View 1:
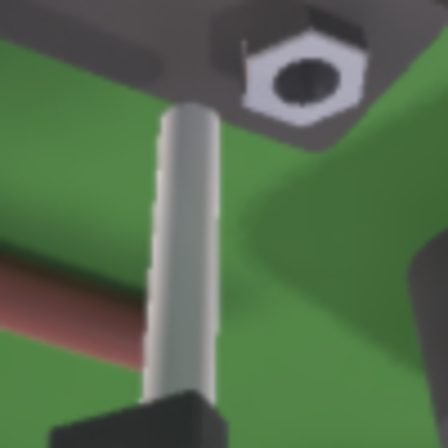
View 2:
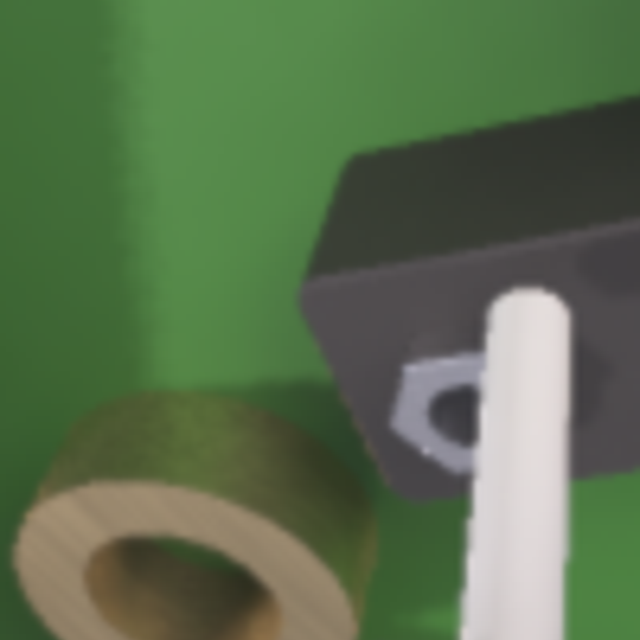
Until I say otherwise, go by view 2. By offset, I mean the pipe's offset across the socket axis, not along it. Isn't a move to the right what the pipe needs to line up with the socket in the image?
No
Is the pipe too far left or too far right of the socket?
right
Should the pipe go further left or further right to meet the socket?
left
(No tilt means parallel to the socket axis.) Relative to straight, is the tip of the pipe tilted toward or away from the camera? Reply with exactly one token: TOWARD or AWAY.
AWAY
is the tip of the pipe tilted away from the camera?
yes
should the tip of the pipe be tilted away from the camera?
no
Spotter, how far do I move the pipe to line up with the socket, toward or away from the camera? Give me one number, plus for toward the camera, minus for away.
-14 mm
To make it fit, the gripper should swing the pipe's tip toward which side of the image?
Right
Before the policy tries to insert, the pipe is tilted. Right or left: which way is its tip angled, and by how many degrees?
Left, 4 degrees
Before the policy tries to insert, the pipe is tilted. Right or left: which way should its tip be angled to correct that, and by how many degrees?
Right, 4 degrees
